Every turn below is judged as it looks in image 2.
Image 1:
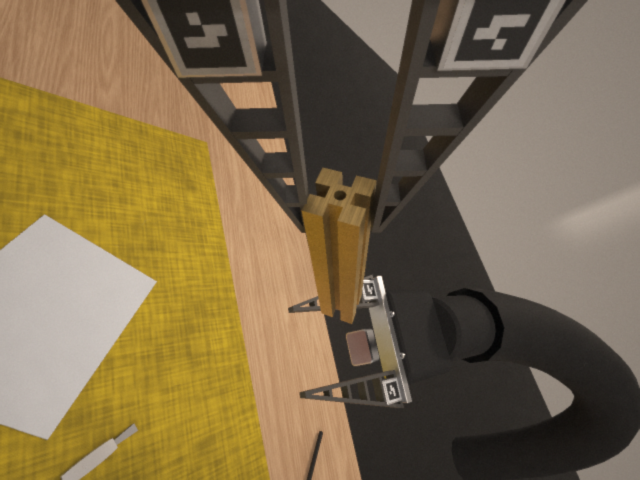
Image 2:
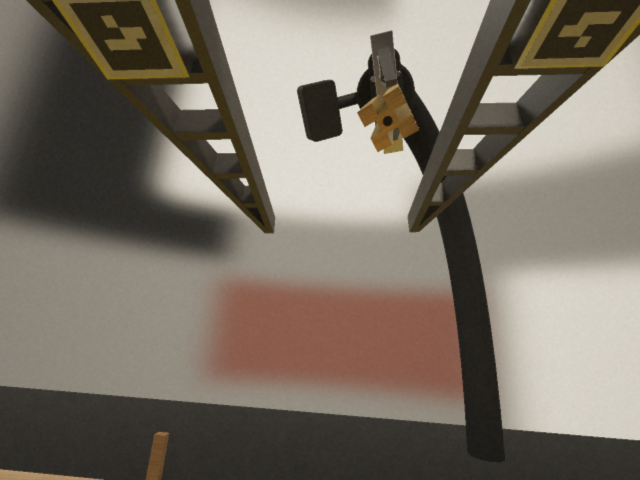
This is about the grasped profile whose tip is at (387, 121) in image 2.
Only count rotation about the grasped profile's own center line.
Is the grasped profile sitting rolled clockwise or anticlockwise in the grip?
Anticlockwise

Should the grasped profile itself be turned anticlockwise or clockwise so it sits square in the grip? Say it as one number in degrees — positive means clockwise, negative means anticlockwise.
20

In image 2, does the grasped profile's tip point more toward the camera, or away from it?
Toward
